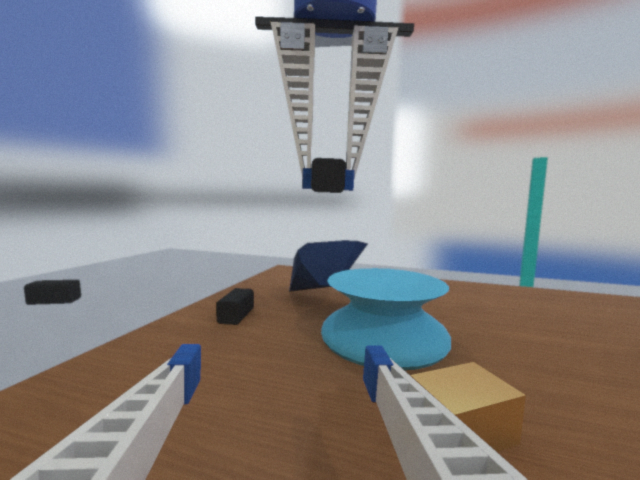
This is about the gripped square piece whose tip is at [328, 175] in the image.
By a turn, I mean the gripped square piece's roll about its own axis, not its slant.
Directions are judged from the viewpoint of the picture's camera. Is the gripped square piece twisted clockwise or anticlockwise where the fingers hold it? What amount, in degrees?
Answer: 0 deg
